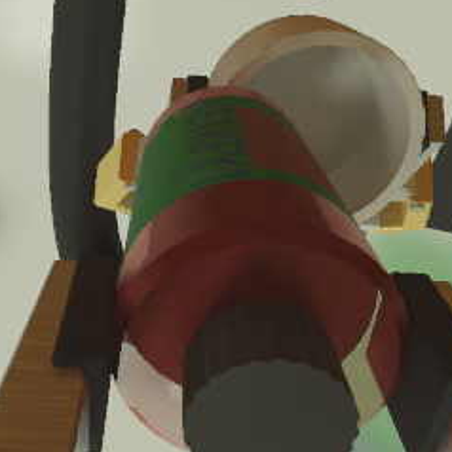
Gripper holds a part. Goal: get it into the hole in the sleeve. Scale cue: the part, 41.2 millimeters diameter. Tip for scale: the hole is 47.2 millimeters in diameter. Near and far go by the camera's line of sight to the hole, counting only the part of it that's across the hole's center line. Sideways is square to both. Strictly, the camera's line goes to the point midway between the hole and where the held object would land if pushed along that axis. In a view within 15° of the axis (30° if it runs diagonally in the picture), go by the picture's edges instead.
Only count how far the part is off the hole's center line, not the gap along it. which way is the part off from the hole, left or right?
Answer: left
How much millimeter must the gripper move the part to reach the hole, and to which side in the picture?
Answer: 24 mm to the right
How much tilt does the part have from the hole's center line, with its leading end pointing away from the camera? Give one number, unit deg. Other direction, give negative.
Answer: 0.0
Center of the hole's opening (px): (314, 142)
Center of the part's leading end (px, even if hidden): (220, 164)
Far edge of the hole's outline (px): (343, 218)
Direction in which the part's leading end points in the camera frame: [0.05, -0.45, 0.89]
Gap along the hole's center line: 0 mm
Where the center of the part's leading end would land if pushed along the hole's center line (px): (220, 163)
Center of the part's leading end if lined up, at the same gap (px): (314, 142)
